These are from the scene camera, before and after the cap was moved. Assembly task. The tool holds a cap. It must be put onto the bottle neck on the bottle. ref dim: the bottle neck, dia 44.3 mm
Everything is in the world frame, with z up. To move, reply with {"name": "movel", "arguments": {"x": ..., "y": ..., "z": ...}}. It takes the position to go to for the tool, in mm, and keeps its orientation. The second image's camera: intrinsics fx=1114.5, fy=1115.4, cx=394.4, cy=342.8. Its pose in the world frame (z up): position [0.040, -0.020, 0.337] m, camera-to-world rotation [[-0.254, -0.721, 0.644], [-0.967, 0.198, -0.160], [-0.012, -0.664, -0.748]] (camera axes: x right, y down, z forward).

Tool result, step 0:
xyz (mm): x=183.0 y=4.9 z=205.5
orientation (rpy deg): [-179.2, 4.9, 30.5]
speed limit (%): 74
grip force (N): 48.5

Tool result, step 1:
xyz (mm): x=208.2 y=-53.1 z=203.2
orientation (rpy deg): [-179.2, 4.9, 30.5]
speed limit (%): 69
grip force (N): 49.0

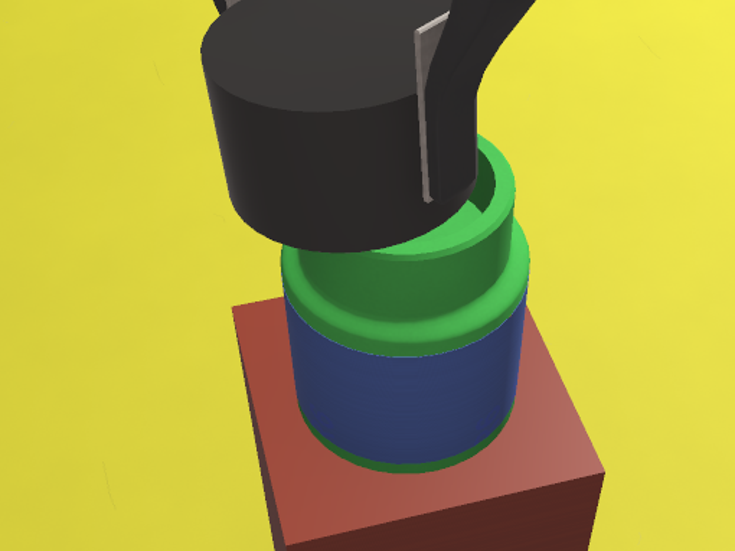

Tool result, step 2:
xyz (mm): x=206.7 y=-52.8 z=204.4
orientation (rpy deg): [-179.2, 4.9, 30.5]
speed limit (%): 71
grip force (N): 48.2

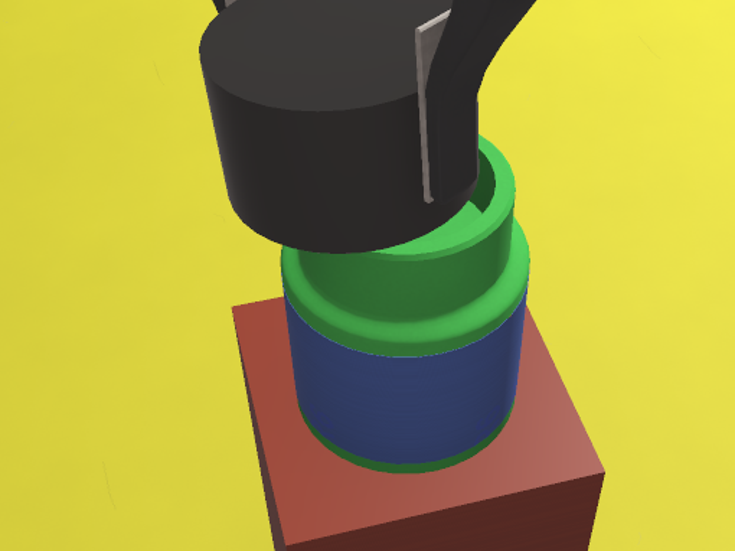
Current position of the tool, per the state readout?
x=206.7 y=-52.8 z=204.4
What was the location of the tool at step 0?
x=183.0 y=4.9 z=205.5
